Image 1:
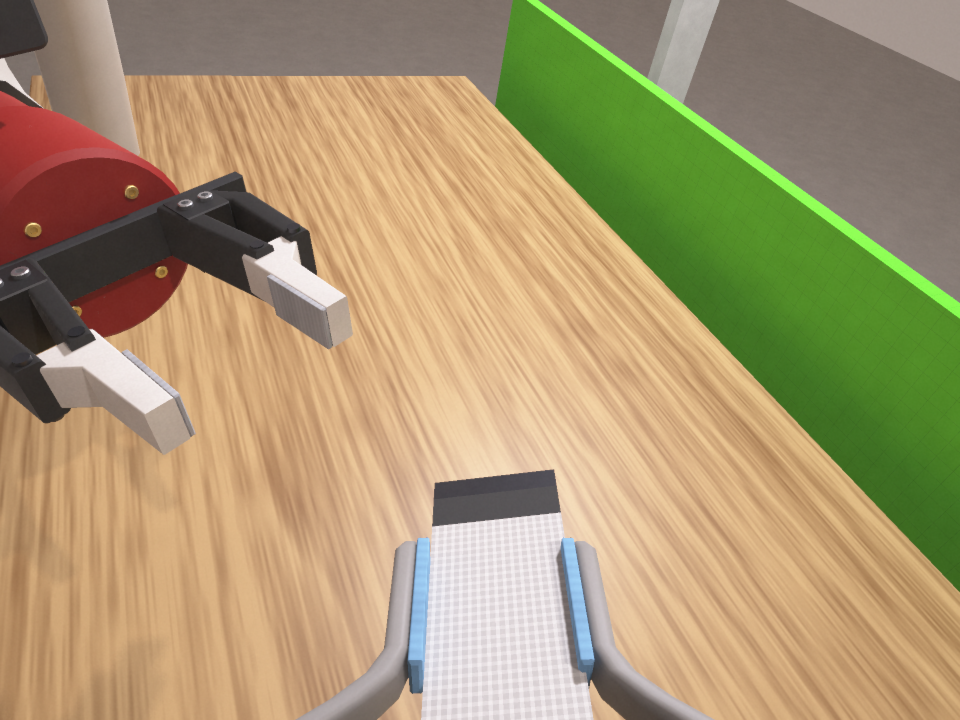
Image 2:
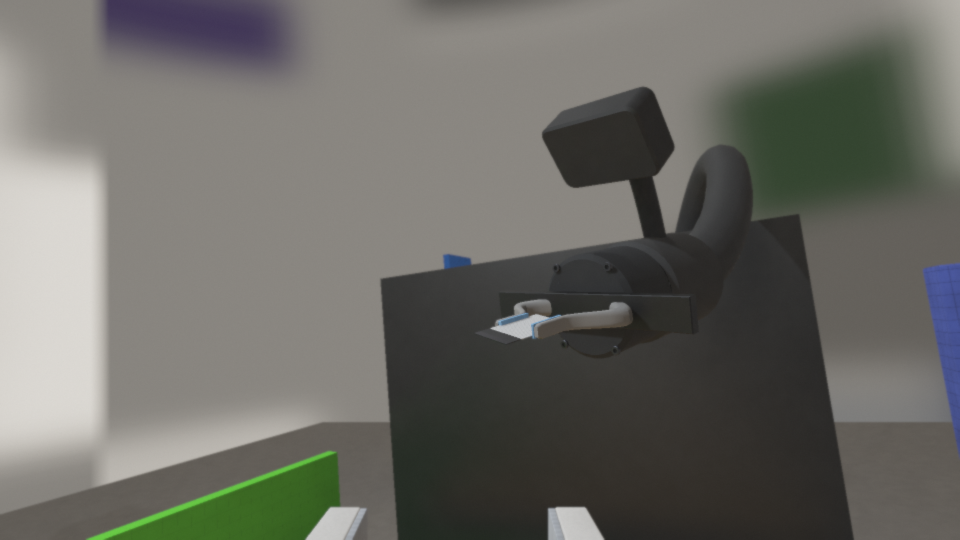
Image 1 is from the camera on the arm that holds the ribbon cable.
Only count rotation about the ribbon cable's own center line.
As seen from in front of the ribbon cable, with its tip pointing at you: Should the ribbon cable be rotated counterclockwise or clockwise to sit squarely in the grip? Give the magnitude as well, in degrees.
counterclockwise, 9°
